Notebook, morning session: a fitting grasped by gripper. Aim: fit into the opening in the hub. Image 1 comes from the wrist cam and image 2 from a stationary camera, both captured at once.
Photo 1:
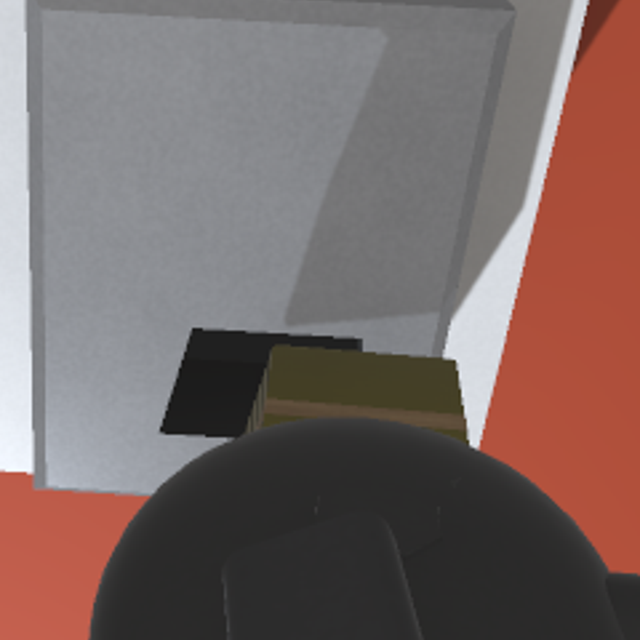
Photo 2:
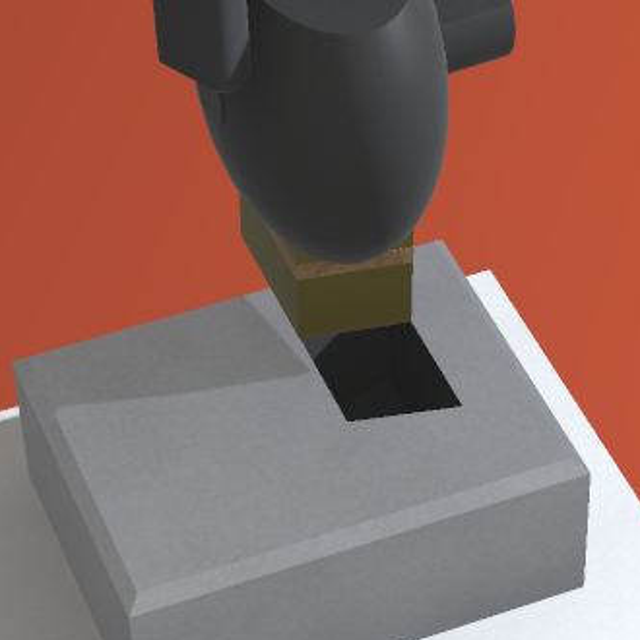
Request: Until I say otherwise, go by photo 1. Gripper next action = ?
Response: Swing the fitting's tail end 5 deg to the right and 2 deg further from the camera, pivoting on its tip. Move the fitting 9.9 mm to the left and 1.6 mm further from the camera. Then guide it straight in.
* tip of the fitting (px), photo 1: (356, 407)
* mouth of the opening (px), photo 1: (270, 388)
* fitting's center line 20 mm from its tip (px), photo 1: (356, 506)
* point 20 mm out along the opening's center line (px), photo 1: (276, 481)
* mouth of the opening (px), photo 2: (372, 357)
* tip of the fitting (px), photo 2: (320, 274)
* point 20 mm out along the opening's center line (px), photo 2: (369, 252)
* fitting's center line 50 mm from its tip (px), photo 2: (316, 8)
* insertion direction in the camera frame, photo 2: [0.01, 0.68, 0.73]
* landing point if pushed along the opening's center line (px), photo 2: (322, 322)
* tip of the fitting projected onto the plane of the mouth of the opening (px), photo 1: (349, 366)
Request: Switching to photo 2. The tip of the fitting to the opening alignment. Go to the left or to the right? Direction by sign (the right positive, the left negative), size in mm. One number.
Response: 6.8
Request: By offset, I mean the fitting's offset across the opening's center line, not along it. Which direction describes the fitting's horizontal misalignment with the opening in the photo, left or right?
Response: Left
